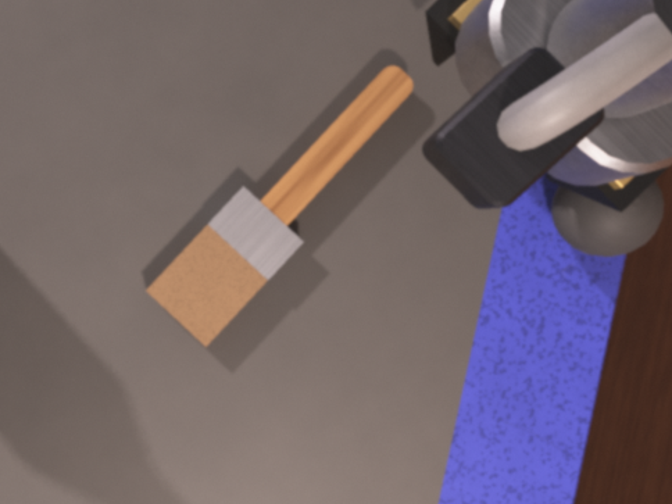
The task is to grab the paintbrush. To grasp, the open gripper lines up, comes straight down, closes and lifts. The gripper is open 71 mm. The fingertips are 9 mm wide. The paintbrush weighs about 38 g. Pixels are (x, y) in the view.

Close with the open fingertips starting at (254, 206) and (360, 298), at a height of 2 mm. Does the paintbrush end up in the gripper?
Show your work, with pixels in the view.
Way in: a finger hits the paintbrush at (254, 196).
Answer: No
